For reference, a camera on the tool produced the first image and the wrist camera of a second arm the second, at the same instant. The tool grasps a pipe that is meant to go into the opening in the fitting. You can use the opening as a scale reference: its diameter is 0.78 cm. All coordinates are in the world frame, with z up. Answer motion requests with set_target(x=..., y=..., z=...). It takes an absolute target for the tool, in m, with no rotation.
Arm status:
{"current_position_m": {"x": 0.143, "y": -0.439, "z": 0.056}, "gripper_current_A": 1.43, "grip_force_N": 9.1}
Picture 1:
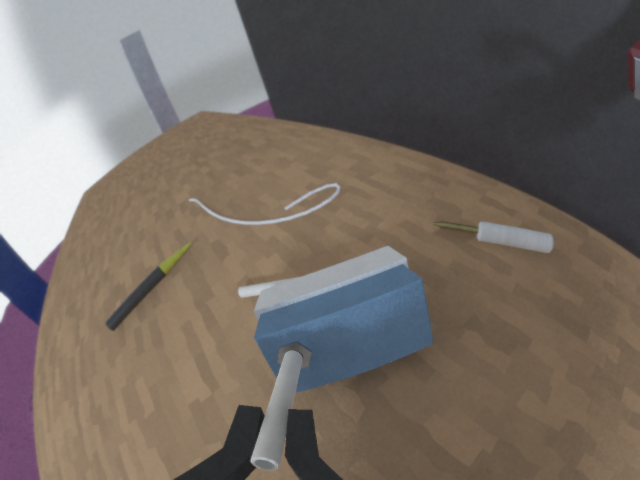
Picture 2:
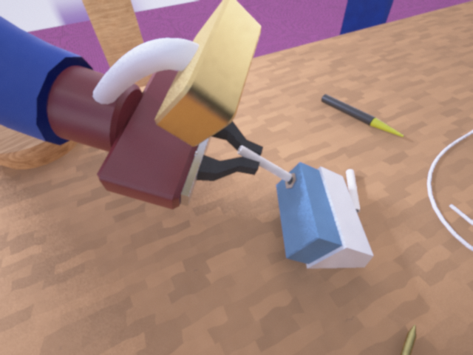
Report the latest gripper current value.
1.43 A
